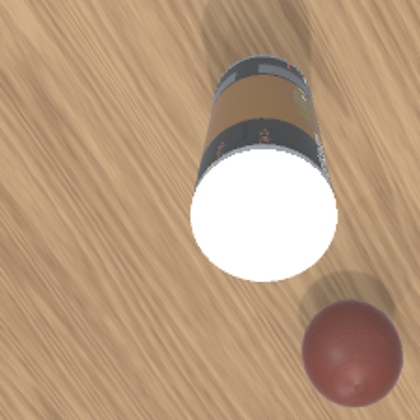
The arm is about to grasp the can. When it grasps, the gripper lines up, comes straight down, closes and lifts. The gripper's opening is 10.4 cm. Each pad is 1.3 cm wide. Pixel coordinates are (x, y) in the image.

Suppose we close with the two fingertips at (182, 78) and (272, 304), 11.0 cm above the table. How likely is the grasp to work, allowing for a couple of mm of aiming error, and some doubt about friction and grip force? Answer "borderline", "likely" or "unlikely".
borderline
